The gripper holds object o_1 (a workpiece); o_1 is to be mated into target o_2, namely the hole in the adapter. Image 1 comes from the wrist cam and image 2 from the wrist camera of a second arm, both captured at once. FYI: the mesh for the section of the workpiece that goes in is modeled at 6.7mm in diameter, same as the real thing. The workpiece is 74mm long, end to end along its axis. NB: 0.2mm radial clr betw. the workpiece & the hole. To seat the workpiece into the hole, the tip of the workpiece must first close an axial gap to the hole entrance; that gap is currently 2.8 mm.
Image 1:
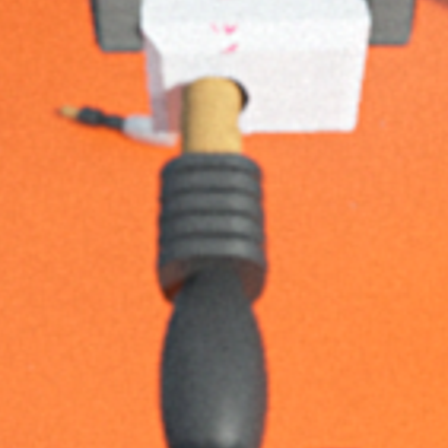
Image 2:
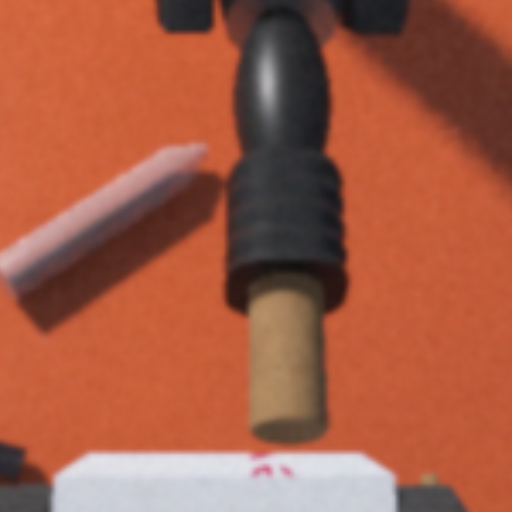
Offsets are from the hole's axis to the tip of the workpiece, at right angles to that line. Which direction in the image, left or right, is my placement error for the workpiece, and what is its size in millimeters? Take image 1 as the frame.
Left, 1.1 mm
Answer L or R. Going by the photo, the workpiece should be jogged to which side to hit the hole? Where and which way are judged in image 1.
R
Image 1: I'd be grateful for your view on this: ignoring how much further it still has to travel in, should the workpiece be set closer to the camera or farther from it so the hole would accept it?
farther
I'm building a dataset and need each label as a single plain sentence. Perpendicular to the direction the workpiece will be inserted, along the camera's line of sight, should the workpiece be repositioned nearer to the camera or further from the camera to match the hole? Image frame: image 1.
It should be repositioned further from the camera.
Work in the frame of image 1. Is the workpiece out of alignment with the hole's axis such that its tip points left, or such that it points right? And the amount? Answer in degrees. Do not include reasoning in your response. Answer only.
right, 1°
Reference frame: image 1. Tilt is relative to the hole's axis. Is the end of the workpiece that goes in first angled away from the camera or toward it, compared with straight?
toward
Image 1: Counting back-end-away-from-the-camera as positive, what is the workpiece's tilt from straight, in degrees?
5 degrees
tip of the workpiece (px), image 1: [209, 95]
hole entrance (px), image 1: [219, 99]
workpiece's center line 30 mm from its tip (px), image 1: [212, 324]
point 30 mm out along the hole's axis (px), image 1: [228, 304]
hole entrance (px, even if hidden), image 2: [274, 474]
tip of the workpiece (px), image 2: [289, 432]
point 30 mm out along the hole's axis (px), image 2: [267, 170]
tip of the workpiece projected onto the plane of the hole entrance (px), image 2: [290, 465]
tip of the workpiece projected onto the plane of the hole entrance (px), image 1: [209, 78]
